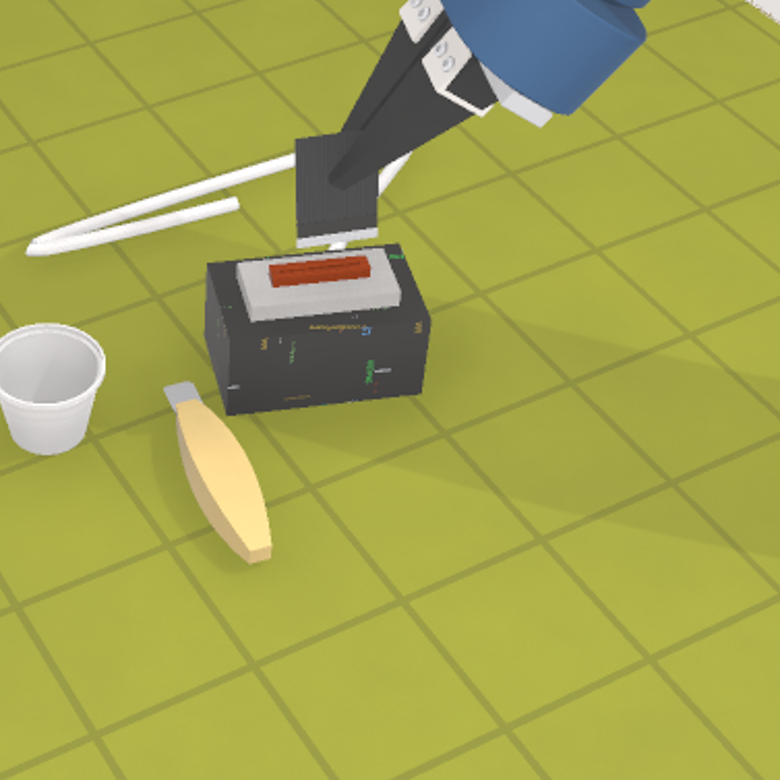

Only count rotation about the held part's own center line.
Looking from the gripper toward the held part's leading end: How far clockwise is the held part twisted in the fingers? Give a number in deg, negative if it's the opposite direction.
0
